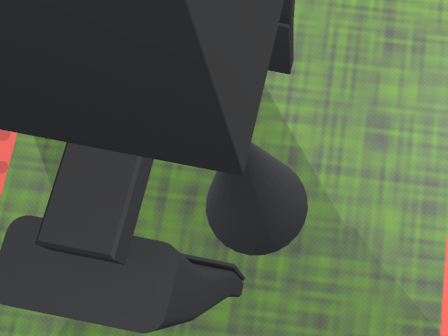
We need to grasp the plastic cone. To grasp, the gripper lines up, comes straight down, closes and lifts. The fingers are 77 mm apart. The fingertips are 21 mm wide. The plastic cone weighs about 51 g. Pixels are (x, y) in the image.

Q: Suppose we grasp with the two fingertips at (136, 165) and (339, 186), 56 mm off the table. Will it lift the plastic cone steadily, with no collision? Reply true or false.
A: true
